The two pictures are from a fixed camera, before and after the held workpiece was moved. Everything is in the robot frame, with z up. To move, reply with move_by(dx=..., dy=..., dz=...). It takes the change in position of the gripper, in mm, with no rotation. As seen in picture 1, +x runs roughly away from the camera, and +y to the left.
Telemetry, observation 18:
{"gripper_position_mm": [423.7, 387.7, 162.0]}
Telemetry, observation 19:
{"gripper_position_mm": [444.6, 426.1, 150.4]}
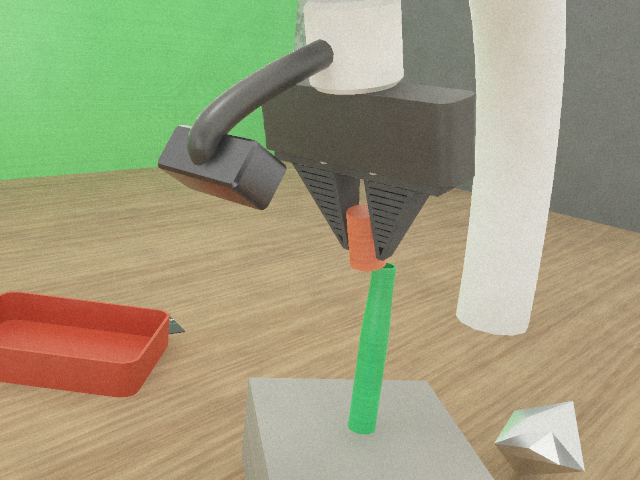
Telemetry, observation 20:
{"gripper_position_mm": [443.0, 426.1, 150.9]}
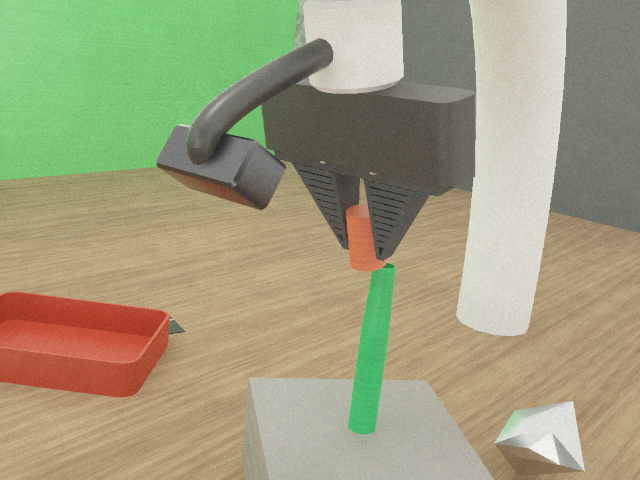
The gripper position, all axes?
[443.0, 426.1, 150.9]

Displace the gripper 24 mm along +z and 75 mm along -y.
move_by(dx=0.0, dy=-75.0, dz=24.0)

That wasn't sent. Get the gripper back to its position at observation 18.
move_by(dx=-19.3, dy=-38.4, dz=11.1)
